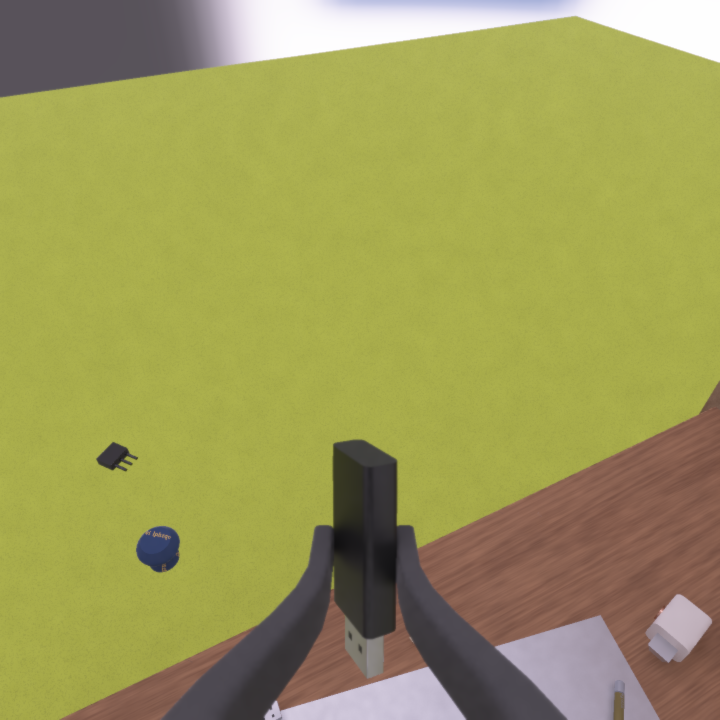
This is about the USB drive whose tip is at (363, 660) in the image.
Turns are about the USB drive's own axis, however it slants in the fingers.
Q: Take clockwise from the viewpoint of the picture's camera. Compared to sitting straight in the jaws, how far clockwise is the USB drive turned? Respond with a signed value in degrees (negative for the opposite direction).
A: -27
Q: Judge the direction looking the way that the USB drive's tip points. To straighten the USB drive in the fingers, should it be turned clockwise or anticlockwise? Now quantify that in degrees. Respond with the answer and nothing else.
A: 27 degrees clockwise
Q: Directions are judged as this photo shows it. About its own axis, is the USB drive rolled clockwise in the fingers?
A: No
